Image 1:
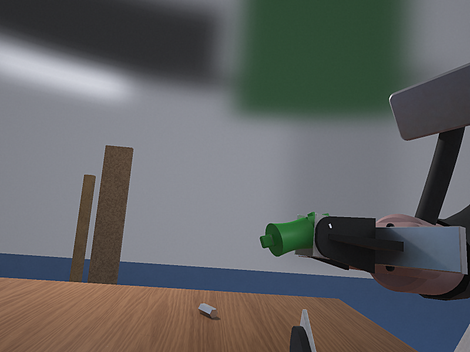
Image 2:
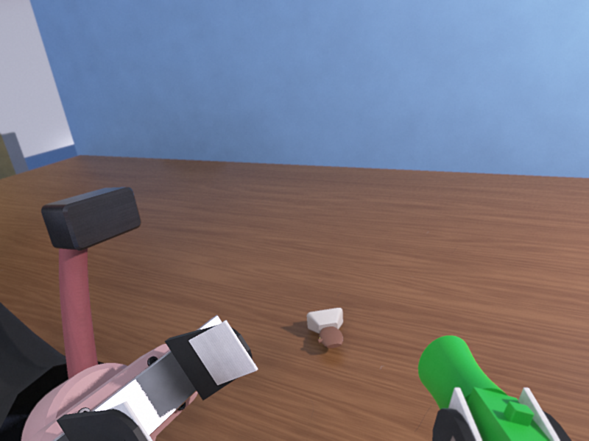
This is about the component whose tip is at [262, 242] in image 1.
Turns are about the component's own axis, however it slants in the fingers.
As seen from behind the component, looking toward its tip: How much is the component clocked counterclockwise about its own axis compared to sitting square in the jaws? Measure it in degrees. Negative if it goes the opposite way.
-16
